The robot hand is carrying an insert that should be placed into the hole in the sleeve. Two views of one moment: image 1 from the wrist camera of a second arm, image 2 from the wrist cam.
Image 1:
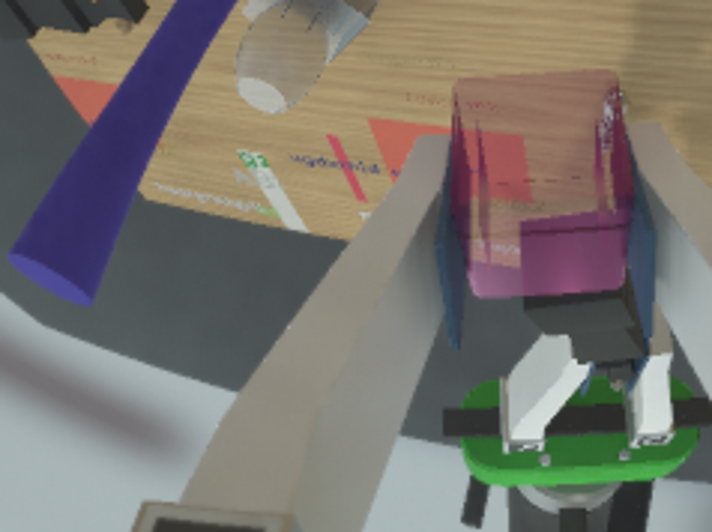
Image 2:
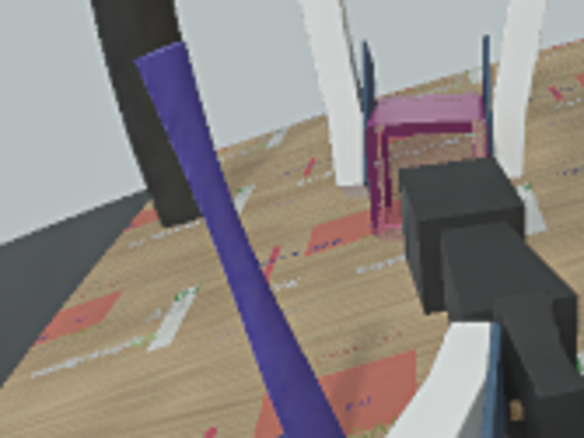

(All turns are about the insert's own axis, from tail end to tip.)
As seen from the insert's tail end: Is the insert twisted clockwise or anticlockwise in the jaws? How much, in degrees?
Clockwise, 1 degree
